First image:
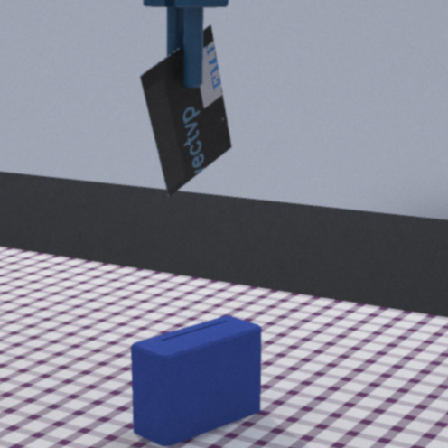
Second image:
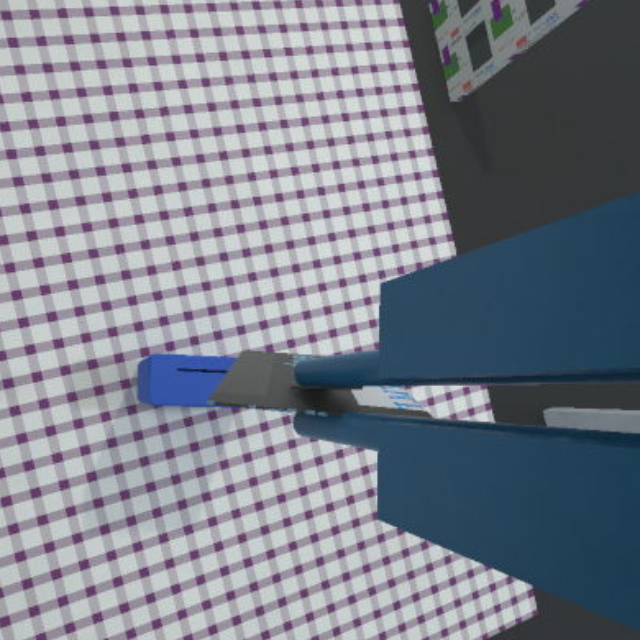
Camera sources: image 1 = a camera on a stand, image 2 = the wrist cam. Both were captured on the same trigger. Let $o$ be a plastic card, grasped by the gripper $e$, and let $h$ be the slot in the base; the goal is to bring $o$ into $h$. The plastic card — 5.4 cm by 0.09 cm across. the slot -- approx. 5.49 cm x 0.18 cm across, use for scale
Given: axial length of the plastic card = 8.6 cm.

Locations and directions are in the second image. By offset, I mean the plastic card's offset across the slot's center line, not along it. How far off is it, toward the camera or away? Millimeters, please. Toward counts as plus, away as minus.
-8.7 mm
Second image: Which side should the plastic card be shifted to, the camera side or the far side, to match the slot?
The camera side, 8.7 mm.
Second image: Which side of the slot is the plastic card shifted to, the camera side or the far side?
The far side, 8.7 mm.
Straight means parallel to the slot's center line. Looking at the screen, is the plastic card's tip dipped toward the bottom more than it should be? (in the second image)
No
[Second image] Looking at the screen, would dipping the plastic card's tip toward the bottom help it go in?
Yes
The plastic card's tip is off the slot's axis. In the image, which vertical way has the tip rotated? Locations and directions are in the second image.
Up
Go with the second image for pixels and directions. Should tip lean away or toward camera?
toward
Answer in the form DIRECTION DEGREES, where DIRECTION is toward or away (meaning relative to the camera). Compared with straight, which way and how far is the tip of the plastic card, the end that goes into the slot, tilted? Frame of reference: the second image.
away 29.4
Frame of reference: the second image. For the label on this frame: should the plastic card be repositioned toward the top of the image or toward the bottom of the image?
Bottom
